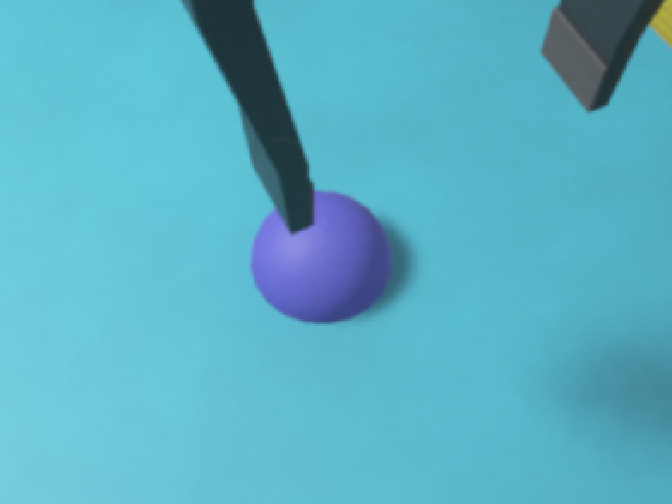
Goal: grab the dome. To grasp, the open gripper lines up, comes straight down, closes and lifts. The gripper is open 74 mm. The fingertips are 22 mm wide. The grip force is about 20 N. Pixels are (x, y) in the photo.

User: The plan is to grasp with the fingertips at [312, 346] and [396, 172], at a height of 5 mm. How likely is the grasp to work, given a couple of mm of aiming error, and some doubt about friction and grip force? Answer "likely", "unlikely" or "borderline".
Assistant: likely
